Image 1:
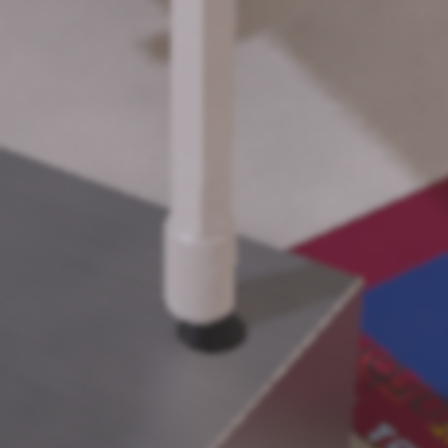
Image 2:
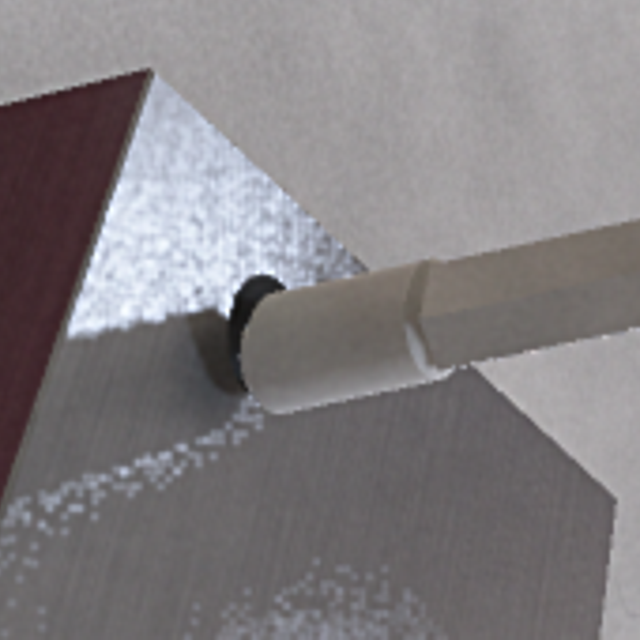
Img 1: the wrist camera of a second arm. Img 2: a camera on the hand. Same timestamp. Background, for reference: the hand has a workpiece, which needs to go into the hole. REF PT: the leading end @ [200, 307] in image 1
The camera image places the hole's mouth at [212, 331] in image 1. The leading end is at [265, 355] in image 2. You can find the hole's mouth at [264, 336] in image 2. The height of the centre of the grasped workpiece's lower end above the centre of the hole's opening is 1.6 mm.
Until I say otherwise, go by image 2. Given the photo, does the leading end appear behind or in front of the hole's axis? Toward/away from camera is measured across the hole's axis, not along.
in front
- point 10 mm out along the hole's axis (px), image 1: [214, 264]
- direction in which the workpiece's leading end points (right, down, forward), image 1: [0.01, 0.74, 0.67]
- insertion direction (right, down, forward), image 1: [-0.01, 0.75, 0.66]
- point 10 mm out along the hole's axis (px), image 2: [397, 303]
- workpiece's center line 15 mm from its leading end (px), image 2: [471, 310]
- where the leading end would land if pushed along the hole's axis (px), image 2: [244, 360]
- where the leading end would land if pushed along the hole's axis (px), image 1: [199, 317]
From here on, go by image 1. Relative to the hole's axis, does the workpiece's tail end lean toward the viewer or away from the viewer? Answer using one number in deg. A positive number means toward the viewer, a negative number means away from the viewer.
1
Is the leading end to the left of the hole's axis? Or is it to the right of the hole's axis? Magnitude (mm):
left, 1.5 mm
